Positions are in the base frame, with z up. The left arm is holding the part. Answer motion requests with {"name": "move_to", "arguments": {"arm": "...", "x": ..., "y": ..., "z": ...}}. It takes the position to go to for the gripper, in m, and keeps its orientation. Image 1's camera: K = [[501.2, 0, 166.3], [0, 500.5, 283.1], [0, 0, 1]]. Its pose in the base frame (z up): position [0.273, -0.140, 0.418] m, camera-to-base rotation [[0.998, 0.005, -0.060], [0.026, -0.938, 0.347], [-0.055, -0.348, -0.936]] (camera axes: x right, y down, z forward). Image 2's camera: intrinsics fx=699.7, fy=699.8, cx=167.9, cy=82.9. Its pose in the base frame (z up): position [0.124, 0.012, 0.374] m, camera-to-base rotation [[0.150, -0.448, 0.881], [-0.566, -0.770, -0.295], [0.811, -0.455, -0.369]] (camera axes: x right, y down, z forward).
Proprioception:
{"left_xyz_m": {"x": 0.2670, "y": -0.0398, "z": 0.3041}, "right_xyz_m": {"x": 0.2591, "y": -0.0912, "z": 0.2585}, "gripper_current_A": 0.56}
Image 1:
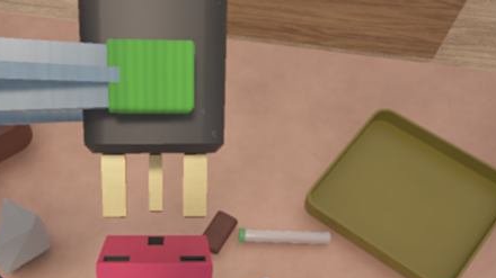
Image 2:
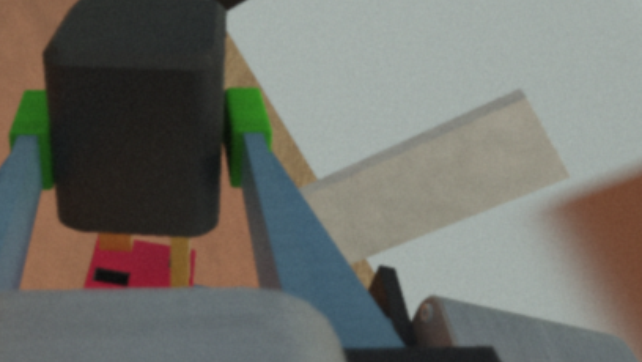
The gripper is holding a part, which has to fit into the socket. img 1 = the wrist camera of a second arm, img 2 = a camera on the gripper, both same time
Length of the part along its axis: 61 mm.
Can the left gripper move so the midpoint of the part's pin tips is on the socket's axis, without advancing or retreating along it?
{"name": "move_to", "arguments": {"arm": "left", "x": 0.2668, "y": -0.0397, "z": 0.3039}}
